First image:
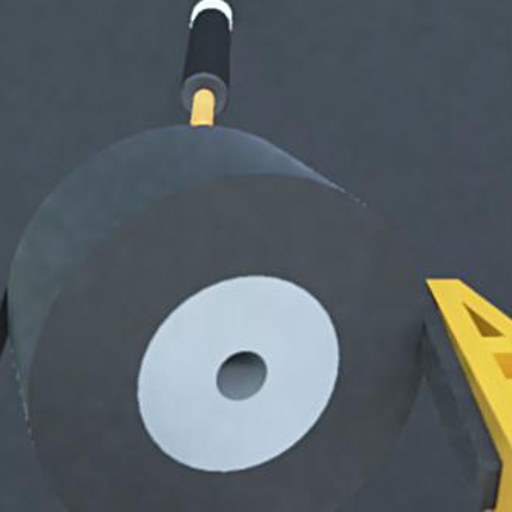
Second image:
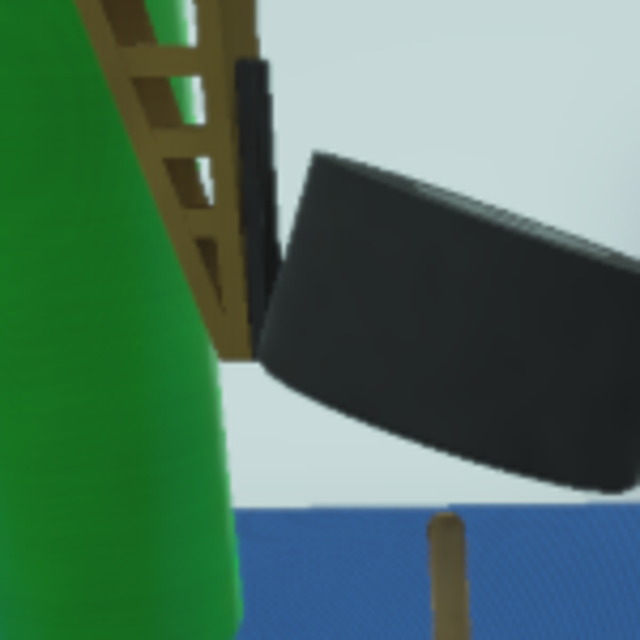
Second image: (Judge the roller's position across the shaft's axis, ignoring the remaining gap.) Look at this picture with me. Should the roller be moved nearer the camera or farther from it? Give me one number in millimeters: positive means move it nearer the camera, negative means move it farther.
+2.8 mm
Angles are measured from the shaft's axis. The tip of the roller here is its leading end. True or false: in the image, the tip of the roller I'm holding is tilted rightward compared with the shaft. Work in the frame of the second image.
False
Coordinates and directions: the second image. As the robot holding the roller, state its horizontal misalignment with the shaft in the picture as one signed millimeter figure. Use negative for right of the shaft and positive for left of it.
-0.8 mm
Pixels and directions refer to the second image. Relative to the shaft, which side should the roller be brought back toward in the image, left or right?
Left
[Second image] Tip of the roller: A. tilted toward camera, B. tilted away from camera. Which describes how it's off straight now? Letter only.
A
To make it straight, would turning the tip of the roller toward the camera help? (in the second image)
No
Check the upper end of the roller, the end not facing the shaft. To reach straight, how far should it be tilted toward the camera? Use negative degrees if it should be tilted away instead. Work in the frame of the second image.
2°
